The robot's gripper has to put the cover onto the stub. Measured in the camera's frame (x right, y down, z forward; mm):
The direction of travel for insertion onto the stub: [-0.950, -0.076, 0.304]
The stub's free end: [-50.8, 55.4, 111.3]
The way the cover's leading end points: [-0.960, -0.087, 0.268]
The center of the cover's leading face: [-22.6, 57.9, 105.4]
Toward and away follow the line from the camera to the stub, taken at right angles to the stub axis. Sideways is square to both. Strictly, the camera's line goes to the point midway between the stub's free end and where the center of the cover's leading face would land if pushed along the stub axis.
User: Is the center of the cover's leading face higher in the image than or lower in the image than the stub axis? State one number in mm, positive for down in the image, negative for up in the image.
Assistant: -1.4
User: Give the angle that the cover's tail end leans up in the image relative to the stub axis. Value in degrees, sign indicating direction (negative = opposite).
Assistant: +1
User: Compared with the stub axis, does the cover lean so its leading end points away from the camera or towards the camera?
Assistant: Towards
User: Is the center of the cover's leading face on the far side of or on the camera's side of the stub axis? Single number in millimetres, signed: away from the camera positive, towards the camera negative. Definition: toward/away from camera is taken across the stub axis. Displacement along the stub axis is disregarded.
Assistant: +2.7
